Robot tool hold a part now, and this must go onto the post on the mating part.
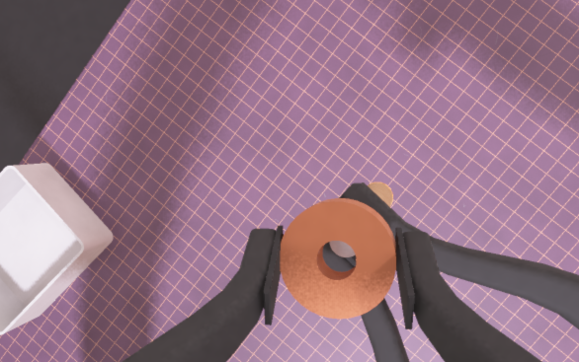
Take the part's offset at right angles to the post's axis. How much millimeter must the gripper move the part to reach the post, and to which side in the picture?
0.6 mm to the right

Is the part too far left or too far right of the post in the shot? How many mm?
Left, 0.6 mm

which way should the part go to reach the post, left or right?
right

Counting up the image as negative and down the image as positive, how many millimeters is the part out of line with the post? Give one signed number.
+2.3 mm
